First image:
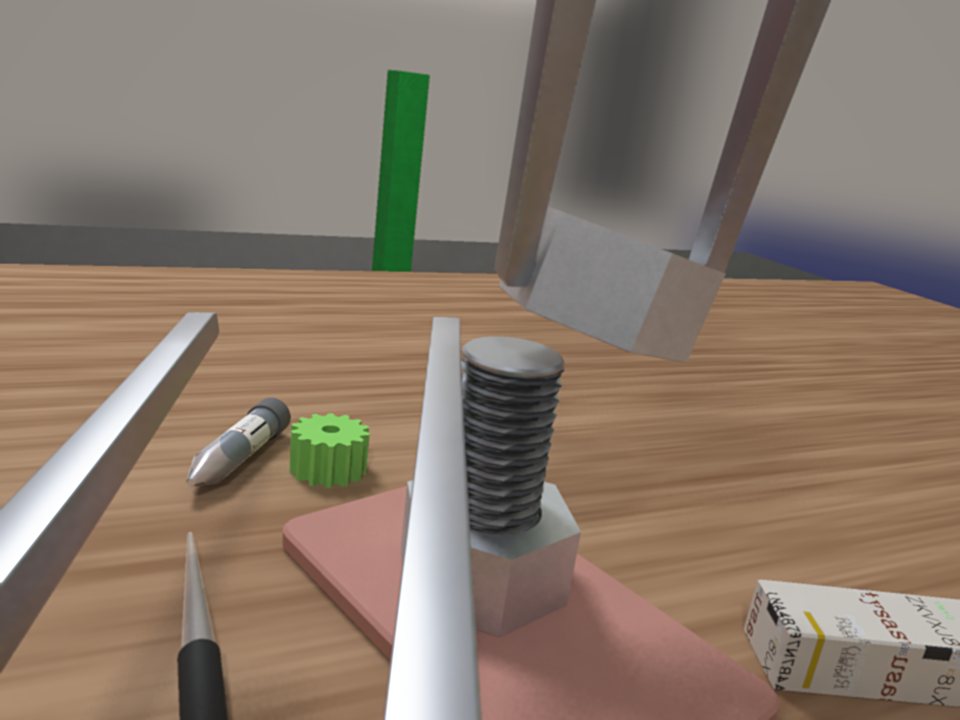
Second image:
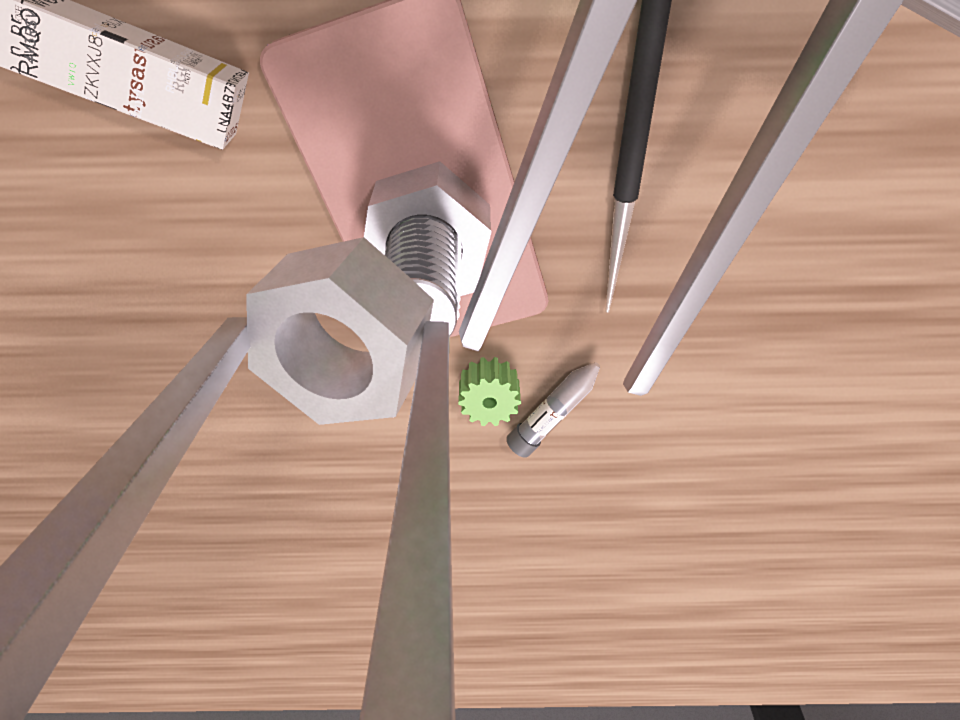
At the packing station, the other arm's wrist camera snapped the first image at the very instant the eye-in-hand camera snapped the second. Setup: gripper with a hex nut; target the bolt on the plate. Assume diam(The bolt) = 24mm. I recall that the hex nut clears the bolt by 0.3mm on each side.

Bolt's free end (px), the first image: [513, 352]
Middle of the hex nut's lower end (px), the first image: [589, 324]
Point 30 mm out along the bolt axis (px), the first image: [533, 218]
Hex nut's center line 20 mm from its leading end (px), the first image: [624, 237]
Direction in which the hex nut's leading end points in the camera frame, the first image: [-0.35, 0.91, 0.21]
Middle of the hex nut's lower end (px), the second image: [357, 312]
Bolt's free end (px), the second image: [415, 317]
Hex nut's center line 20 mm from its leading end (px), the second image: [324, 356]
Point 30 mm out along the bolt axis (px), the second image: [405, 385]
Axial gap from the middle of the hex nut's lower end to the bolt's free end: 9 mm
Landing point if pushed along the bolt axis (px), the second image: [362, 294]
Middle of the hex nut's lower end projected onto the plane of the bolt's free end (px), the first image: [582, 362]

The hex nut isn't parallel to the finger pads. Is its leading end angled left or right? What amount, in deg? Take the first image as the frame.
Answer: Left, 15°

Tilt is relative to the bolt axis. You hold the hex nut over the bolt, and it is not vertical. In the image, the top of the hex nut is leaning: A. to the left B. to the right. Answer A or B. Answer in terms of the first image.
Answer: B

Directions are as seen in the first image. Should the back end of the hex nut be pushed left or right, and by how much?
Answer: Left, 12°

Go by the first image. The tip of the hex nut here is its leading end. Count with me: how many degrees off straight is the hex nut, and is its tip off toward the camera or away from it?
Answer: 8 degrees, toward the camera.

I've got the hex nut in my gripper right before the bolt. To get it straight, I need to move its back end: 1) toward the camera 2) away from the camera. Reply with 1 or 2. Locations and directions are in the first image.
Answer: 1

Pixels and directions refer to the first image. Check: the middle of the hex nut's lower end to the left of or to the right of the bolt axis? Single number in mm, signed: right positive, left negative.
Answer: 16

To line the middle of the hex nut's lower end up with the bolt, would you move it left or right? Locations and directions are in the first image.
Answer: Left
